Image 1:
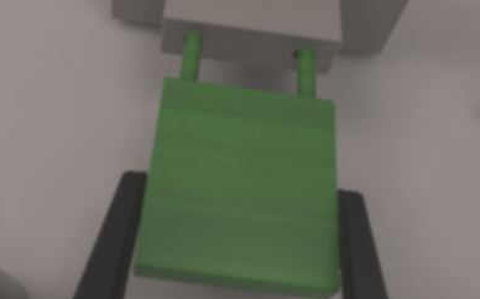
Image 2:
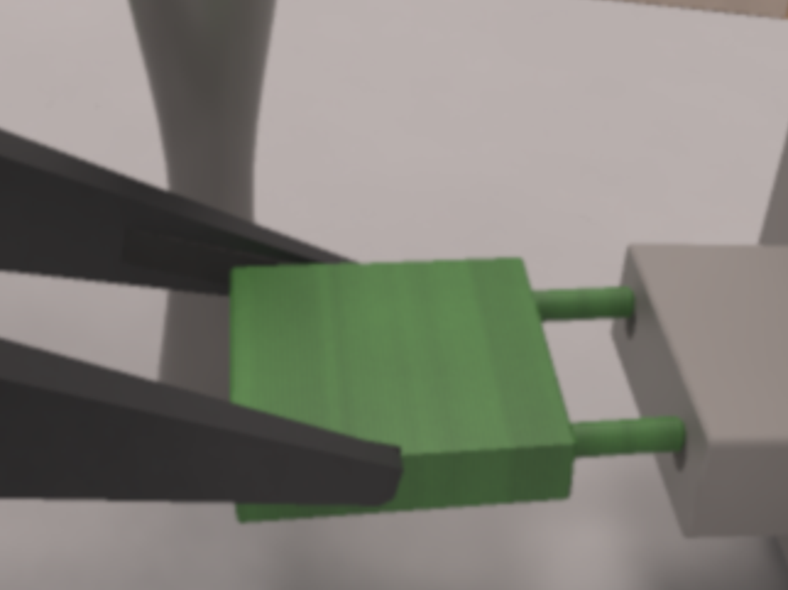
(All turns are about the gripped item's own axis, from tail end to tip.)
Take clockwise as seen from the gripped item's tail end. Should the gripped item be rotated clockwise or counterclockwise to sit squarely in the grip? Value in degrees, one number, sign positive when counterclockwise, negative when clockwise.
7

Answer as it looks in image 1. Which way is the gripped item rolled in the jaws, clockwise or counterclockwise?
Clockwise

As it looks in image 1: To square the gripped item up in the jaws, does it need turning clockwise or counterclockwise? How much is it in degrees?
Counterclockwise, 7°

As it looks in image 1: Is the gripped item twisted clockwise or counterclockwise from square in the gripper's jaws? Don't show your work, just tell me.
Clockwise
